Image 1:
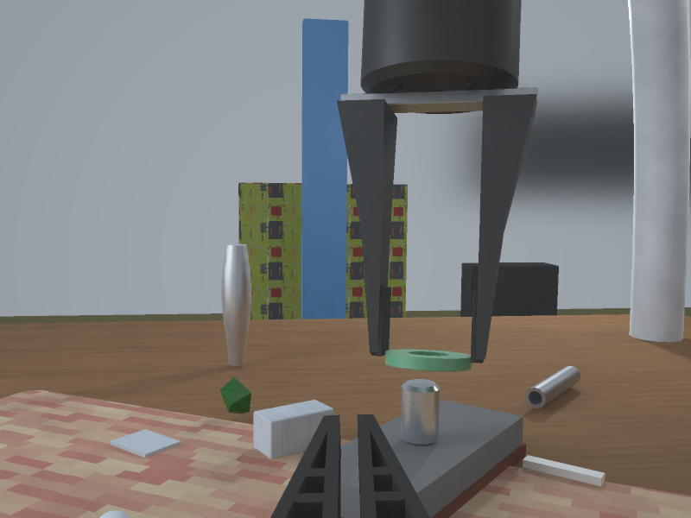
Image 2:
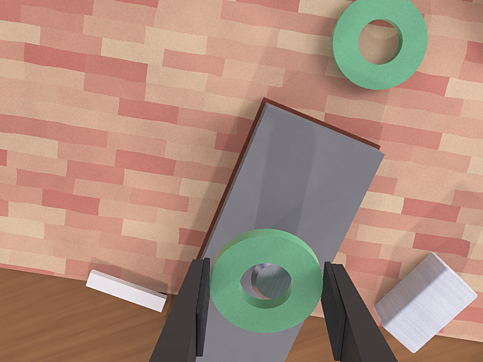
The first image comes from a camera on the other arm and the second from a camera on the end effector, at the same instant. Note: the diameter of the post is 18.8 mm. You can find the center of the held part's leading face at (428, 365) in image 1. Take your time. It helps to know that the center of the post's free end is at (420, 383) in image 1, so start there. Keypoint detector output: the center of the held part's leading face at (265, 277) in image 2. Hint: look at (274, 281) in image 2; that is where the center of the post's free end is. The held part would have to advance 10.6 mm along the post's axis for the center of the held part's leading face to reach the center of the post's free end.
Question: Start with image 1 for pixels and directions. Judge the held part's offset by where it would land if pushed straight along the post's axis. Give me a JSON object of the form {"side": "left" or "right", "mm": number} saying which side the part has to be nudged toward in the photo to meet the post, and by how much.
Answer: {"side": "left", "mm": 3.3}
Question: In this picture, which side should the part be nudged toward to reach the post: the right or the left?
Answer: It should be nudged toward the left.
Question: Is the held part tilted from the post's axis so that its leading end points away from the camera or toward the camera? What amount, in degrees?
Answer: 8 deg toward
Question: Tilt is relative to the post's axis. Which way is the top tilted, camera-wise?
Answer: Away from the camera.
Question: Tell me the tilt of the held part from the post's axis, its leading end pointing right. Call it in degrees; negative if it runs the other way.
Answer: -1
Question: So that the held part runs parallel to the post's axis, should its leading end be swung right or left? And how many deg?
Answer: 1 deg right
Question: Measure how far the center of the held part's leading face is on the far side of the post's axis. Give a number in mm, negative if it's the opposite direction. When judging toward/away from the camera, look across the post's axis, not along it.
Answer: -7.0
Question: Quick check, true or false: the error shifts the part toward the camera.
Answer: True
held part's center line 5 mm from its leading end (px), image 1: (428, 355)
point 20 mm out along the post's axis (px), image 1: (421, 343)
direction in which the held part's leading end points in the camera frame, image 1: [-0.04, 1.00, -0.04]
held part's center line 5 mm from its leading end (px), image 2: (266, 285)
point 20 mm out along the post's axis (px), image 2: (277, 305)
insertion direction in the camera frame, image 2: [0.01, -0.23, 0.97]
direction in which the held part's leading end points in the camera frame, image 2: [0.01, -0.37, 0.93]
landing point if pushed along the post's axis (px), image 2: (264, 266)
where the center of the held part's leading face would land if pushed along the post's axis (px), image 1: (427, 387)
